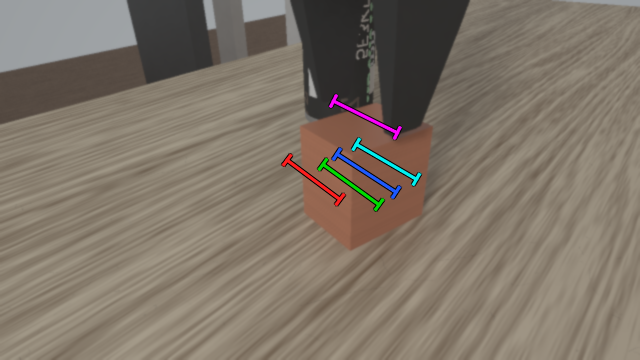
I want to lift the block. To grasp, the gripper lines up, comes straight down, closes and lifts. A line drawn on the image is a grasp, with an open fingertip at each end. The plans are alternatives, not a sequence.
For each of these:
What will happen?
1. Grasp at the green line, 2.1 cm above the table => It's held firmly, and lifts cleanly.
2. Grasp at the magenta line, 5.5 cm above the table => The fingers miss it, and close on air.
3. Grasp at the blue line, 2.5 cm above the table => It's held firmly, and lifts cleanly.
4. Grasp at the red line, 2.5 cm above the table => A finger hits the block on the way in.
